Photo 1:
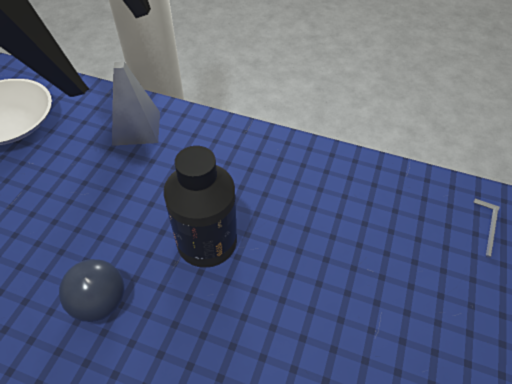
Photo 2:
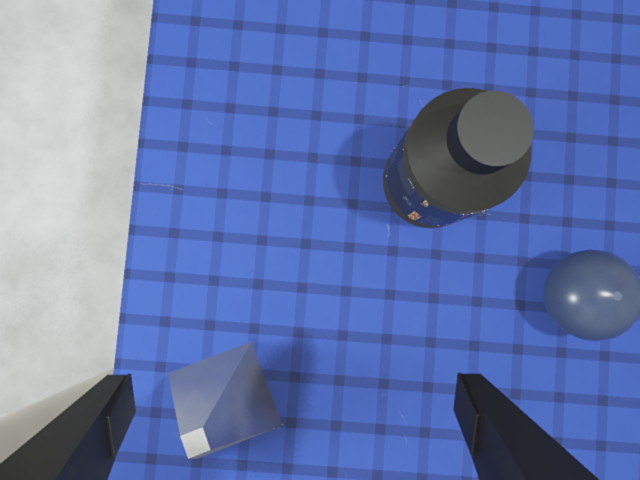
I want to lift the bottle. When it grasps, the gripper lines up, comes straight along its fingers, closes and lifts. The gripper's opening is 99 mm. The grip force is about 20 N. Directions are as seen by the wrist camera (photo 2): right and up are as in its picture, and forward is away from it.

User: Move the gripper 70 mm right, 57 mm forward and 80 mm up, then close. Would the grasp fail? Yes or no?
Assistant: No

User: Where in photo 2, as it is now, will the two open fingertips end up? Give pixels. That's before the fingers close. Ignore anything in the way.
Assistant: (351, 158) and (590, 160)

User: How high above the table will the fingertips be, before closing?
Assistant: 78 mm
